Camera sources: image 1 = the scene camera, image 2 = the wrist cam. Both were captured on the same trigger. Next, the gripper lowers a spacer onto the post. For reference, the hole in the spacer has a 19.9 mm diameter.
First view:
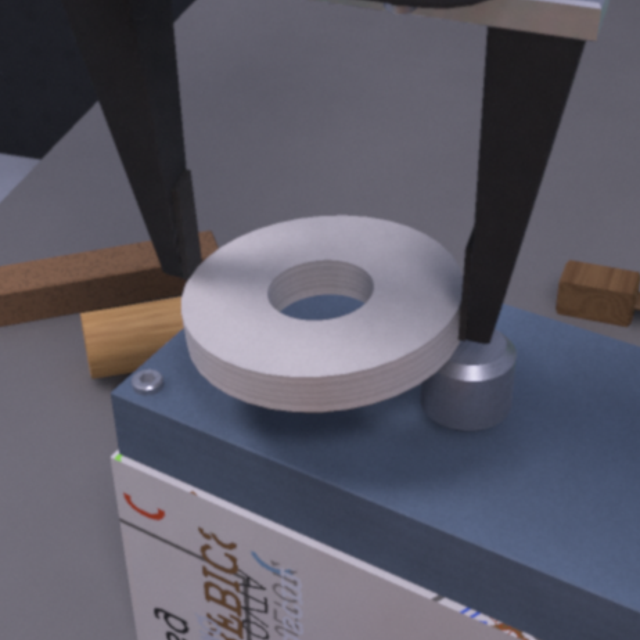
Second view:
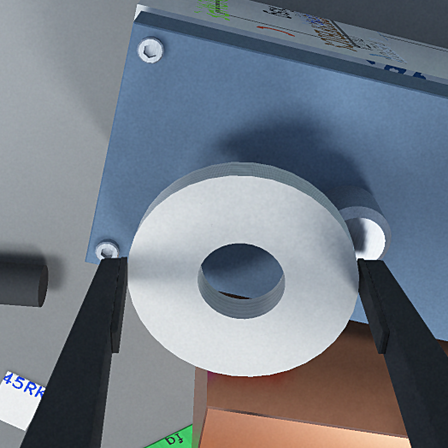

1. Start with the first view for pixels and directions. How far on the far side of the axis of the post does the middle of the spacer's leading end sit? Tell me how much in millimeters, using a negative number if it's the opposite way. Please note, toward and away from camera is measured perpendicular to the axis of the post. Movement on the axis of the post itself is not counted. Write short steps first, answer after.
The first view: leading end at (323, 324), post at (469, 343)
The second view: leading end at (242, 263), post at (356, 243)
Let g be the gap along the axis, d the offset away from the first view's camera, and s the offset to the right in the first view
s ≈ -27.4 mm
In the first view it looks 1.6 mm out along the axis: 0.79 g + 0.61 d + 0.04 s = 1.6
In the second view it looks -4.6 mm out along the axis: 0.51 g - 0.84 d + 0.15 s = -4.6
Solving: g = 2.0 mm, d = 1.8 mm
Answer: 1.8

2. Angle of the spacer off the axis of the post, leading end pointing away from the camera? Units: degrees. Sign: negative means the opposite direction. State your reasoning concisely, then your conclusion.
Leading end at (323, 324)
10 mm back along its center line: (319, 280)
If it were straight, that would be at (323, 281)
The difference has a component of 0.4 px away from the camera
At about 3.11 px/mm, that's 0.4 / 3.11 = 0.1 mm
Its tail end leans asin(0.1 / 10) = 1° that way, so its leading end points toward the camera
Answer: -1

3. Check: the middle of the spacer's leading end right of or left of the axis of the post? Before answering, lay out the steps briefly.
Leading end at (323, 324), post at (469, 343)
Gap along the axis ≈ 2.0 mm
Pushed straight on, it lands at (324, 332)
Its miss has a component of 146.2 px left
Scale that way ≈ 5.33 px/mm
Offset = 146.2 / 5.33 = 27.4 mm
Answer: left
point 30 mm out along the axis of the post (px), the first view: (480, 206)
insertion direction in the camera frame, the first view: [0.05, 0.79, 0.61]
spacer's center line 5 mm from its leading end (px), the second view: (241, 274)
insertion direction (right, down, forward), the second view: [0.02, -0.34, 0.94]
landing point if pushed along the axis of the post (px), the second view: (242, 259)

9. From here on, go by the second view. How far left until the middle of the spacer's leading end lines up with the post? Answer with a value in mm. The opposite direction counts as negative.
-27.4
